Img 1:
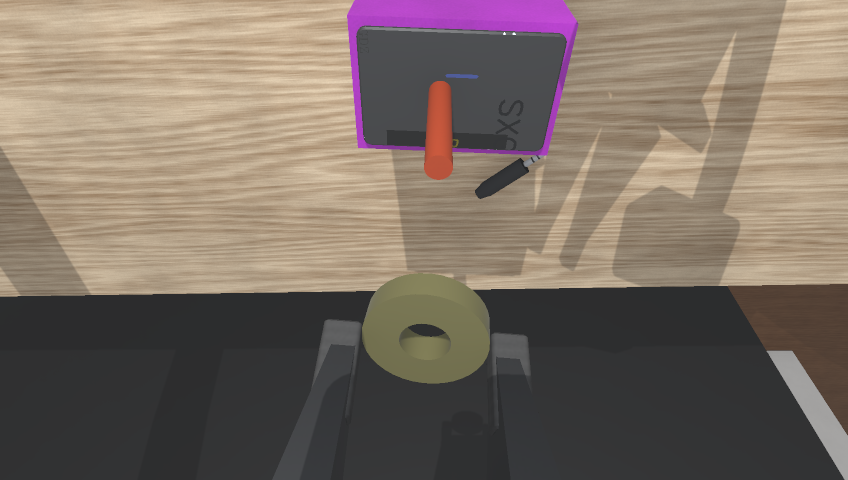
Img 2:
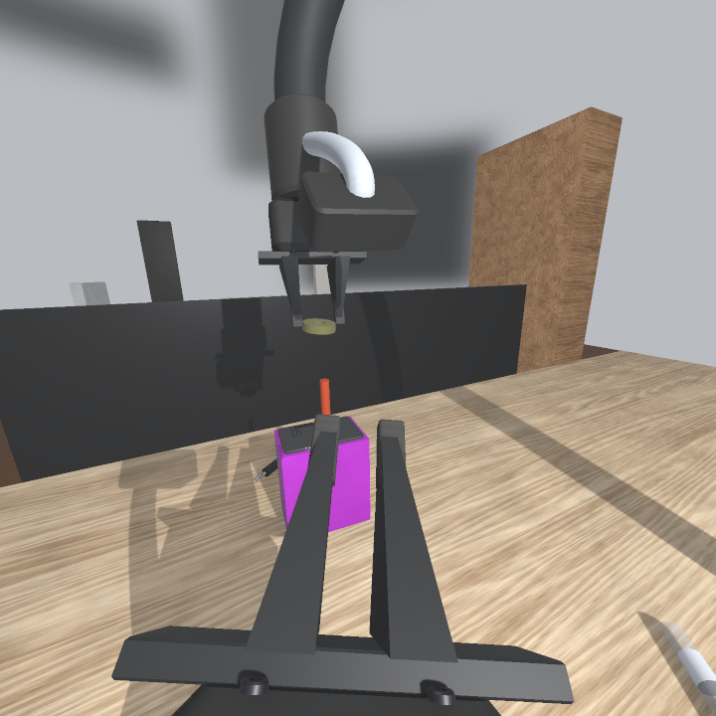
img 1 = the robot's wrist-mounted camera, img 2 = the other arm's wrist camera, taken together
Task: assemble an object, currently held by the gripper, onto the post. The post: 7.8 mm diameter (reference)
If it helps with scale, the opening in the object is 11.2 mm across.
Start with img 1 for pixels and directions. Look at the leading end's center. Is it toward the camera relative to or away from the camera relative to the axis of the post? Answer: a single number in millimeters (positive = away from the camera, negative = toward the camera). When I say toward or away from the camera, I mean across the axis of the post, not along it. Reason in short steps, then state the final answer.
Img 1: leading end at (428, 319), post at (438, 167)
Img 2: leading end at (318, 330), post at (324, 380)
Let g be the gap along the axis, d the offset away from img 1's camera, and s the offset to the right in img 1
s ≈ -1.4 mm
In img 1 it looks 33.8 mm out along the axis: 0.55 g + 0.83 d + 0.01 s = 33.8
In img 2 it looks 41.9 mm out along the axis: 0.95 g + 0.31 d - 0.08 s = 41.9
Solving: g = 39.2 mm, d = 14.8 mm
Final answer: 14.8
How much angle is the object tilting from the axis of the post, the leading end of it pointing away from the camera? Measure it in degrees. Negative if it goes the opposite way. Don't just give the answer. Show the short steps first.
Leading end at (428, 319)
10 mm back along its center line: (423, 354)
If it were straight, that would be at (426, 357)
The difference has a component of 3.2 px toward the camera
At about 2.73 px/mm, that's 3.2 / 2.73 = 1.2 mm
Its back end leans asin(1.2 / 10) = 7° that way, so its leading end points away from the camera
Final answer: 7
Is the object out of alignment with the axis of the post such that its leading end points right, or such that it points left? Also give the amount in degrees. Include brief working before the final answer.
Leading end at (428, 319)
10 mm back along its center line: (423, 354)
If it were straight, that would be at (426, 357)
The difference has a component of 3.6 px left
At about 4.8 px/mm, that's 3.6 / 4.8 = 0.8 mm
Its back end leans asin(0.8 / 10) = 5° that way, so its leading end points right
Final answer: right, 5°
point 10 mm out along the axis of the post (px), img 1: (438, 190)
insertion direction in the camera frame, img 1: [0.04, -0.67, 0.74]
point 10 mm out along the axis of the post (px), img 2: (323, 368)
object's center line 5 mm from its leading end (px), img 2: (319, 324)
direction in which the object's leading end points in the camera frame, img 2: [-0.09, 0.94, 0.34]
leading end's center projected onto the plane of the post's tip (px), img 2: (321, 374)
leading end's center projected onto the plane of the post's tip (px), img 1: (432, 210)
